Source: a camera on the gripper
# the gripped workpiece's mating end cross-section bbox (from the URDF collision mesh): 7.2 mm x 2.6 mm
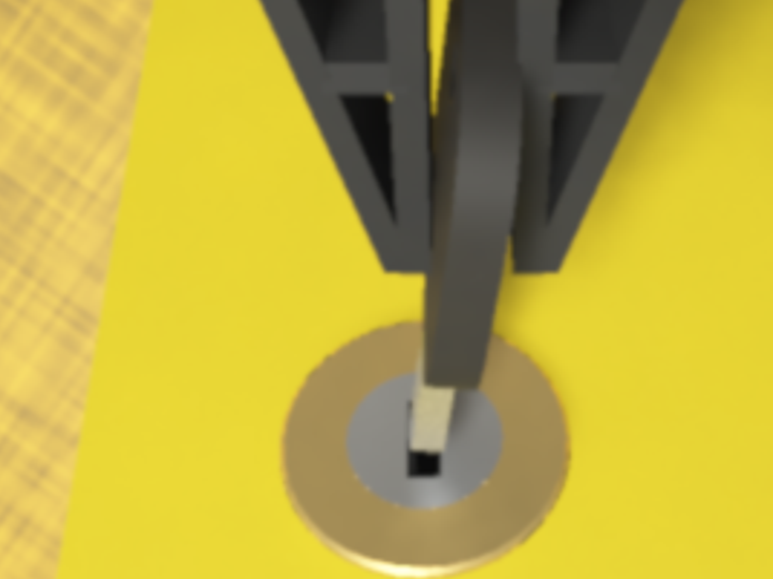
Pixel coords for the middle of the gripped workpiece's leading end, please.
(424,436)
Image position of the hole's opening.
(424,438)
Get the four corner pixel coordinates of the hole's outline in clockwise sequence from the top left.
(408,400), (442,399), (441,477), (406,478)
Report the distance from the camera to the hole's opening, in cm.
12.8 cm
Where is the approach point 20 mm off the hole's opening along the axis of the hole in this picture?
(411,304)
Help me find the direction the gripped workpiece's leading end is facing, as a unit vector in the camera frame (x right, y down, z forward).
[-0.12, 0.67, 0.74]
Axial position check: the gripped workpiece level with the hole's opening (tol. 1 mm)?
yes
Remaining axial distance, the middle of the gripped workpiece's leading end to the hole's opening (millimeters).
0.5 mm
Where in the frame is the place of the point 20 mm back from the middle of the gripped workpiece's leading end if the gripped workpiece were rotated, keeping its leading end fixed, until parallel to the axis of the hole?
(411,302)
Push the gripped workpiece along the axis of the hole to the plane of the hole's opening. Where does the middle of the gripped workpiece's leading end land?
(424,439)
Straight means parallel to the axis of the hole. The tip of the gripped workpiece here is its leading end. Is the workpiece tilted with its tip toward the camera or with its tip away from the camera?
It's tilted 7° with its tip toward the camera.
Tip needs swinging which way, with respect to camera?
Away from the camera.
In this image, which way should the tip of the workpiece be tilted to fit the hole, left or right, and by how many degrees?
Right, 9 degrees
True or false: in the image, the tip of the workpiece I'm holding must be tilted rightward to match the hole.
True
